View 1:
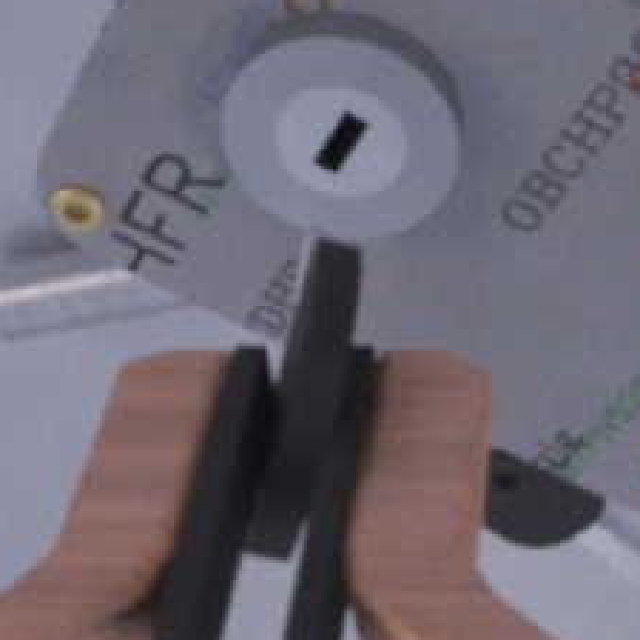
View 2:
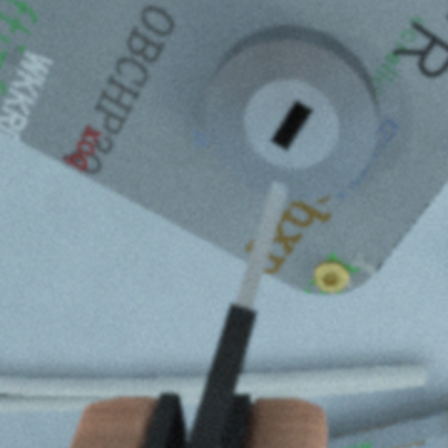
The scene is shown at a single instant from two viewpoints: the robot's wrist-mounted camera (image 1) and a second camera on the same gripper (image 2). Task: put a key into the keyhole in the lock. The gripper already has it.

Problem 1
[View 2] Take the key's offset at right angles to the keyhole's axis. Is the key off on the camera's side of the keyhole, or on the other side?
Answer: the other side

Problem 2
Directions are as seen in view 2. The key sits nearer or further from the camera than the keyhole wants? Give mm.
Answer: Further, 0.7 mm.

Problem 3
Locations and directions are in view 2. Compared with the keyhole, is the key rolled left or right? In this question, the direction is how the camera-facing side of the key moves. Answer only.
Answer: left

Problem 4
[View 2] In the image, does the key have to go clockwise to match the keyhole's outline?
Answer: Yes.

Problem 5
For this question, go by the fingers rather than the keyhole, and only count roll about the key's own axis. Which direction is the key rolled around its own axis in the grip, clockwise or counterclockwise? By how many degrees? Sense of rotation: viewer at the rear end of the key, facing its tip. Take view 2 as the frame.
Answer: clockwise, 18.9°

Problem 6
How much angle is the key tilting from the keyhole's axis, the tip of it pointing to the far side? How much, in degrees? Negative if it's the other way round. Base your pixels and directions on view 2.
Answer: -17.5

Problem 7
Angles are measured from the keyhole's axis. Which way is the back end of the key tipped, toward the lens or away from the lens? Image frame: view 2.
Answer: Away from the lens

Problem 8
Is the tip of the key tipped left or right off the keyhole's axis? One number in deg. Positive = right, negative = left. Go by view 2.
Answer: +4.0

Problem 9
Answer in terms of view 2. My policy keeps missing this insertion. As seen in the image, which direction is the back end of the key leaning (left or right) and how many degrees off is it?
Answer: Left, 4.0 degrees
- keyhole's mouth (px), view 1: (340, 143)
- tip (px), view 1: (317, 234)
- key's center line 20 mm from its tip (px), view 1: (308, 329)
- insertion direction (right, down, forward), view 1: [0.01, -0.68, 0.73]
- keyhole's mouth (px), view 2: (291, 125)
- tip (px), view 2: (278, 189)
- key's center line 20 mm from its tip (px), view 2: (238, 322)
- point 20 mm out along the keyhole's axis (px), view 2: (275, 205)
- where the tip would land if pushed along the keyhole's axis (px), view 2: (290, 130)
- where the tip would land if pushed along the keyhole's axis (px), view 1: (341, 136)

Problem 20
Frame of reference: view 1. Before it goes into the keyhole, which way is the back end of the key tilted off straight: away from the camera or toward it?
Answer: The back end is tilted 17.7° toward the camera.

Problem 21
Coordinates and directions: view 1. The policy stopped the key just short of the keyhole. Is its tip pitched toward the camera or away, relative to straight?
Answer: Its tip is pitched away from the camera.

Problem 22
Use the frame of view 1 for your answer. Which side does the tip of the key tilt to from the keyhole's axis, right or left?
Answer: left

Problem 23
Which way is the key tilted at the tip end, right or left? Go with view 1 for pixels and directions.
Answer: Left
